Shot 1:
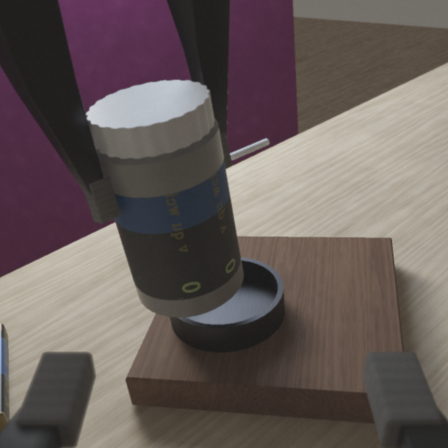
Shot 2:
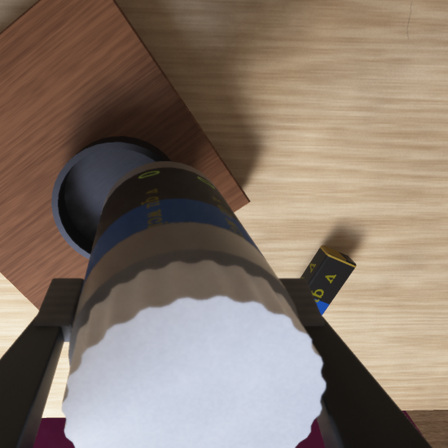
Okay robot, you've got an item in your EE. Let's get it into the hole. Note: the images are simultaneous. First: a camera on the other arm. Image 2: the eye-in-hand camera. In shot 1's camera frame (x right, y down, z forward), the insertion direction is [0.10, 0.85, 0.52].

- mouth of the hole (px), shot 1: [224, 289]
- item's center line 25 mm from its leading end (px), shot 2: [168, 247]
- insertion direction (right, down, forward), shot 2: [-0.04, -0.34, 0.94]
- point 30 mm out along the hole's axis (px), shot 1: [217, 239]
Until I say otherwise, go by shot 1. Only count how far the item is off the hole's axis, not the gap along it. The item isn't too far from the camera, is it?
No, it isn't.
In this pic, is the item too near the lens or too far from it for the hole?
Too near
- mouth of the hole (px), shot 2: [119, 208]
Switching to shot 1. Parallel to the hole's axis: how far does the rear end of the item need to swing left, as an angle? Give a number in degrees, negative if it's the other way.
-2.9
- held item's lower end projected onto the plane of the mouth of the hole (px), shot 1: [195, 309]
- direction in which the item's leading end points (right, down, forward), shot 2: [-0.11, -0.34, 0.93]
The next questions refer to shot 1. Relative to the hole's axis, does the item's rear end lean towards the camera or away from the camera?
towards
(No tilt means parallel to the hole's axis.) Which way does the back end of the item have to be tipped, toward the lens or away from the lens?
Away from the lens
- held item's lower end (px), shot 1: [191, 283]
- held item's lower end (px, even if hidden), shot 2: [164, 220]
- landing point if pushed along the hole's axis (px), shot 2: [163, 207]
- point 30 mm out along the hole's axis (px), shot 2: [110, 236]
